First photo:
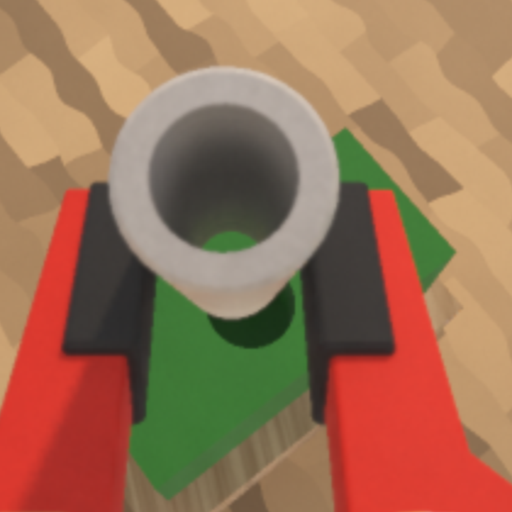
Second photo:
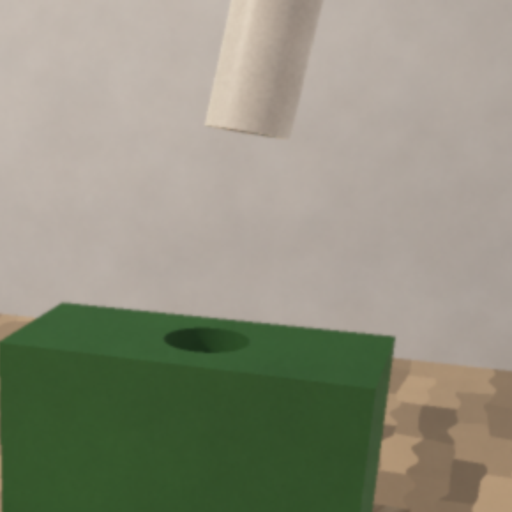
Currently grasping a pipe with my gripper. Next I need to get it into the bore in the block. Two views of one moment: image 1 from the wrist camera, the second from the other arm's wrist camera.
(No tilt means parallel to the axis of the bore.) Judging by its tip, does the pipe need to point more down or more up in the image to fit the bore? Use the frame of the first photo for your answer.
down
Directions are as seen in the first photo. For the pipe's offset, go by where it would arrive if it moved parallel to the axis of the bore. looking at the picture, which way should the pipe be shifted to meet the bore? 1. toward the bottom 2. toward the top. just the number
2
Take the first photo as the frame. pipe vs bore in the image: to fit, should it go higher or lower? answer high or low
high
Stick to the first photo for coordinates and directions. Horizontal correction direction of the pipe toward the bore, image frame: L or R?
R
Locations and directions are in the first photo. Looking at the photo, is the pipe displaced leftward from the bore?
Yes
